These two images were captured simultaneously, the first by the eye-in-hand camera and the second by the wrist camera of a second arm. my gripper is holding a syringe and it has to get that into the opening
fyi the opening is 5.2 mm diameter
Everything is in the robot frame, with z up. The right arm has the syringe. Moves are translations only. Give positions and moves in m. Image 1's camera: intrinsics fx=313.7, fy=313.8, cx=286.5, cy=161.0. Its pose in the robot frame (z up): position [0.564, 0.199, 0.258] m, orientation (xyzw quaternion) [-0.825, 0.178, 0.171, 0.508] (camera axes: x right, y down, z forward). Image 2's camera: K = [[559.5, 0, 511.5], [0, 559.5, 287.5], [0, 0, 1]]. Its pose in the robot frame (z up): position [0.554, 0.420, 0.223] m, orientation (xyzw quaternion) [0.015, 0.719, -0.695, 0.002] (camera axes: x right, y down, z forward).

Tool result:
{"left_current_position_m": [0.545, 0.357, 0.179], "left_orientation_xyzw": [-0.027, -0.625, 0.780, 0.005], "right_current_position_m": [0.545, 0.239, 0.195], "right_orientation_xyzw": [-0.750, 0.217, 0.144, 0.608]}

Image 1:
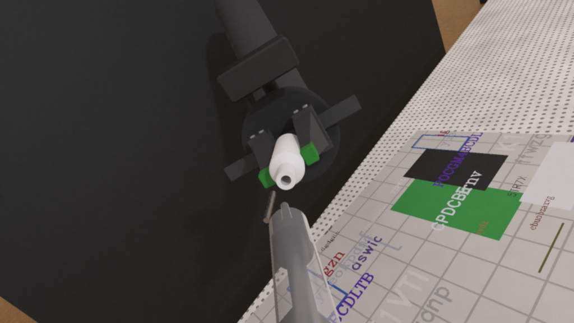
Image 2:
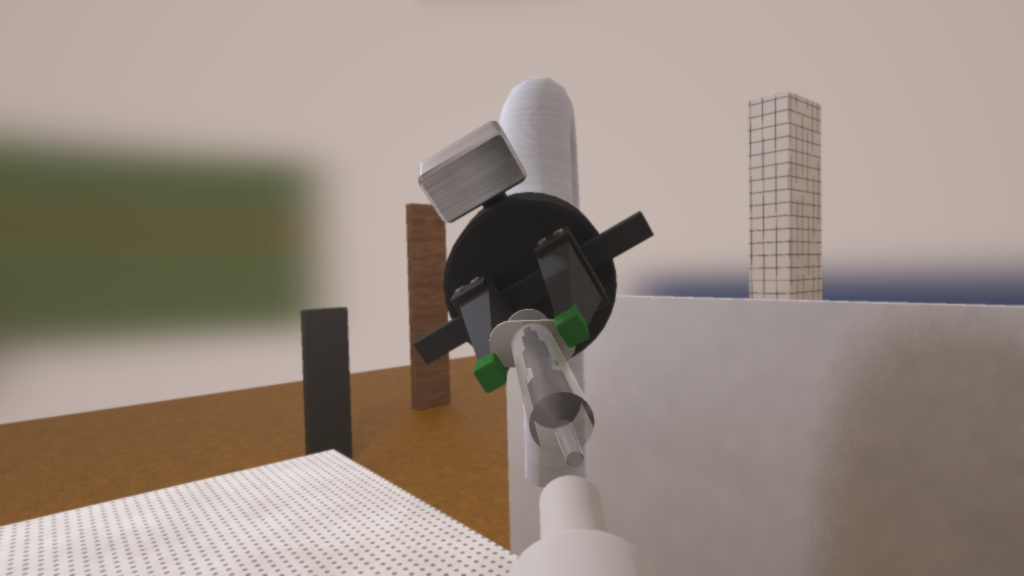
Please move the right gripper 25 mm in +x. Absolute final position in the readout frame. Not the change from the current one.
[0.570, 0.239, 0.195]

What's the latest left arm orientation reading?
[-0.027, -0.625, 0.780, 0.005]
